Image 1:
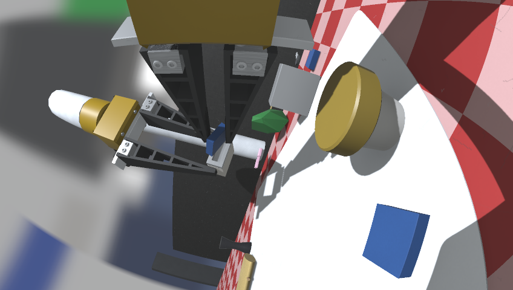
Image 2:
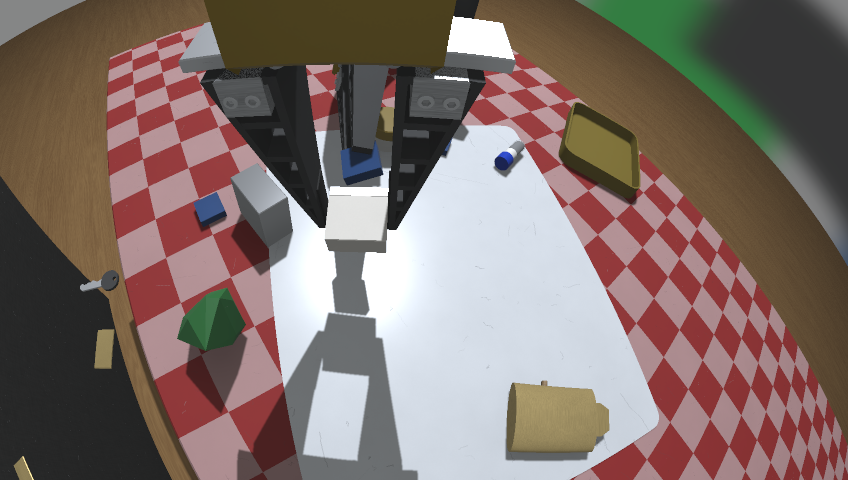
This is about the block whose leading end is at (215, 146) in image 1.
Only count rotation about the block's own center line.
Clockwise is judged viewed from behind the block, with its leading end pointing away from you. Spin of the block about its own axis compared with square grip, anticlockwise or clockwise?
clockwise
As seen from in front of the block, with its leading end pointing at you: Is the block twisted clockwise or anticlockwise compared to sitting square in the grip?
anticlockwise
